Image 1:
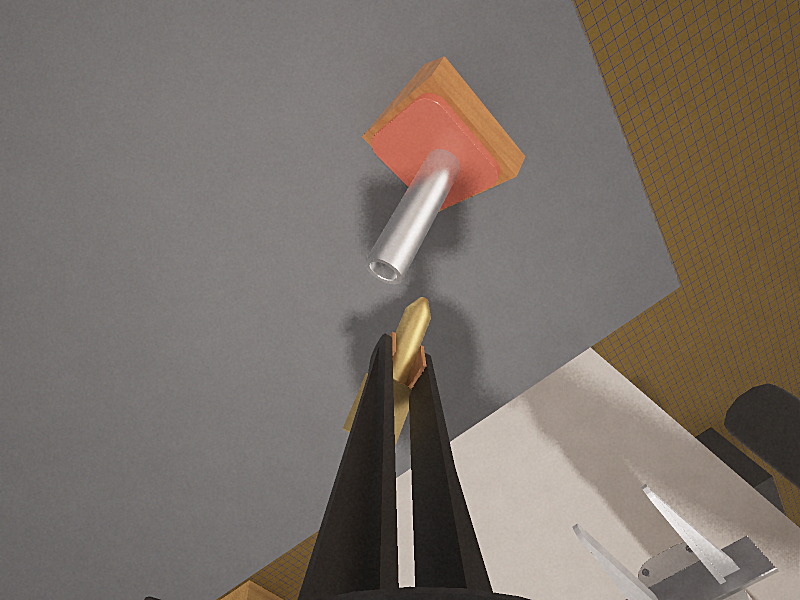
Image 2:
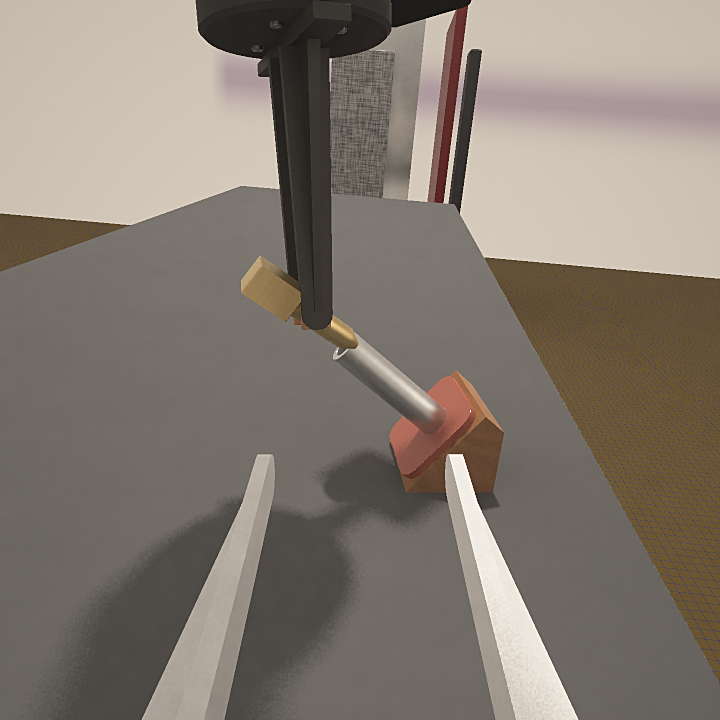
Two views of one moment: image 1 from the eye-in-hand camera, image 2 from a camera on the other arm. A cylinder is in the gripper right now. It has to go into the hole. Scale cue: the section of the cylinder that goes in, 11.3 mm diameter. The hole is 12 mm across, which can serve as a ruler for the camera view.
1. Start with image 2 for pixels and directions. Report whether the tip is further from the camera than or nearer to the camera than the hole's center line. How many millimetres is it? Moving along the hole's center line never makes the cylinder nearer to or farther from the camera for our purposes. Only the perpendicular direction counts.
20 mm nearer

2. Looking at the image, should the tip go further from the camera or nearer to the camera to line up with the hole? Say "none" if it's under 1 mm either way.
Further

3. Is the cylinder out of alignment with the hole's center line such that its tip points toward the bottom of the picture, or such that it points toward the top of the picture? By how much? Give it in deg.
5° up

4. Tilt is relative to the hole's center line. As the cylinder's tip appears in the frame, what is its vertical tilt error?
Tip tilted up

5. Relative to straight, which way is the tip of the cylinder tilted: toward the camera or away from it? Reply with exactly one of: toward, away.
away
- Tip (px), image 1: [423, 299]
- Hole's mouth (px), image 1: [383, 271]
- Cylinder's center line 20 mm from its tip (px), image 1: [406, 342]
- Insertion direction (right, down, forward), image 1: [0.42, -0.81, 0.42]
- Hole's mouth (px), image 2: [344, 345]
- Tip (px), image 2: [356, 345]
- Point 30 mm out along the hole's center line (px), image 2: [299, 308]
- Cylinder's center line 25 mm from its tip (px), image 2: [314, 317]
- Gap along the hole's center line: 2 mm
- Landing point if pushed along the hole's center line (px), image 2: [359, 348]
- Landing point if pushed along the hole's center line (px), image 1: [425, 295]

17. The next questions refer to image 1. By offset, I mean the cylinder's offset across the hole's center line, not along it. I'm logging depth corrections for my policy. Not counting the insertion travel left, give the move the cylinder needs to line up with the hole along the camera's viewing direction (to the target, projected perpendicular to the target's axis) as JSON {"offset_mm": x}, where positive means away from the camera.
{"offset_mm": -1}

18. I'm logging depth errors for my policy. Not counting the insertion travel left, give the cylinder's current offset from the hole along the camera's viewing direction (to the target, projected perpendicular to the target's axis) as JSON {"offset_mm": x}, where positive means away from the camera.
{"offset_mm": 1}
